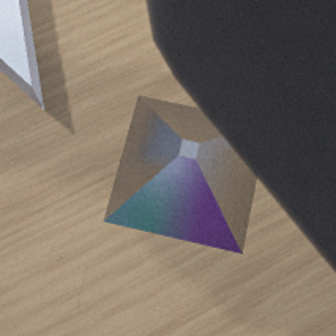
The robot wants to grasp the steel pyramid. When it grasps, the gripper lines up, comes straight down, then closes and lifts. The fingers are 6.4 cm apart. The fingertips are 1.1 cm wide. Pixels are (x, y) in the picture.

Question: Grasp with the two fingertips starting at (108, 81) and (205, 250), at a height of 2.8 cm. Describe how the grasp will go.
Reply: The fingers miss it, and close on air.
